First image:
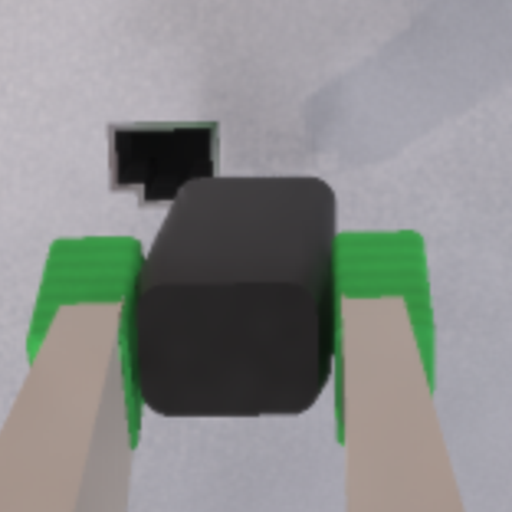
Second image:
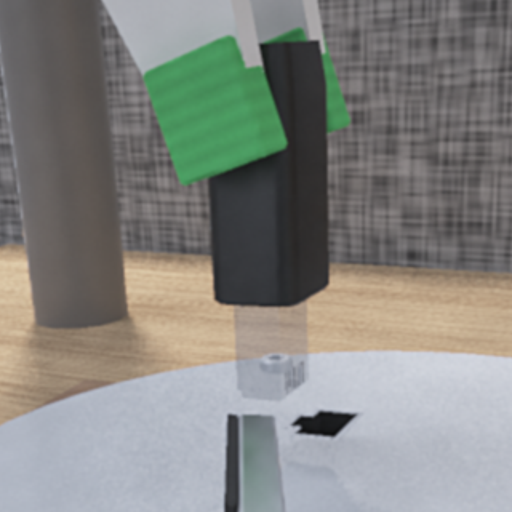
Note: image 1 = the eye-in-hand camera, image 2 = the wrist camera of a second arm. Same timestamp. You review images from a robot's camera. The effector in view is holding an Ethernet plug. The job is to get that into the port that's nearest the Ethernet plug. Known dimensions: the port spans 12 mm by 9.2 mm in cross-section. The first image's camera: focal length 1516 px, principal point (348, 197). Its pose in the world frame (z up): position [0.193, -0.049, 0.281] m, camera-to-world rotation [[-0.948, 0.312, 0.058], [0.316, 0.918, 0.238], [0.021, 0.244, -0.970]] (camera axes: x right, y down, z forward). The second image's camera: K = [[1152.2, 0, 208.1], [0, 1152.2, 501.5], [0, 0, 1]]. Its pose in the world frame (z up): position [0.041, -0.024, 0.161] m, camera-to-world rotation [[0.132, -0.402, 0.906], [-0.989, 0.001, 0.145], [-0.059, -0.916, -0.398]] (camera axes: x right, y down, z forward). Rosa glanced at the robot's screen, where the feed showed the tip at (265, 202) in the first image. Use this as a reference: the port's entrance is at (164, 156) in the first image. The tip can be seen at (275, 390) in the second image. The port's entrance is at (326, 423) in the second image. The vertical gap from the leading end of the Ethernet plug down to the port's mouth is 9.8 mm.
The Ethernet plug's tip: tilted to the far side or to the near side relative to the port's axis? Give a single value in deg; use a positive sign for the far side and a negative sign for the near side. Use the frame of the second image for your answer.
-2
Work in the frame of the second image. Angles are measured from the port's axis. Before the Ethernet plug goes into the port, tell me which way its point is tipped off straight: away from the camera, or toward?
Toward
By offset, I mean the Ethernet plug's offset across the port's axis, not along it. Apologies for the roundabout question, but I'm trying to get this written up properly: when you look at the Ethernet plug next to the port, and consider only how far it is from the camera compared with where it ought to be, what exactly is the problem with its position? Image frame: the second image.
It's too close to the camera
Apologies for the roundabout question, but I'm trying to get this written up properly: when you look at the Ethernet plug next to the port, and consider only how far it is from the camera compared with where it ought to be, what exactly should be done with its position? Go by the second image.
Move it farther from the camera
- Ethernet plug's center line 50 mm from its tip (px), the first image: (228, 347)
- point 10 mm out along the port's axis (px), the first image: (155, 174)
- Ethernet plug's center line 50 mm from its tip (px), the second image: (264, 48)
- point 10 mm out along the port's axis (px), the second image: (325, 366)
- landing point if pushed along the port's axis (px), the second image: (277, 448)
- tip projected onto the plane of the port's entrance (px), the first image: (268, 182)
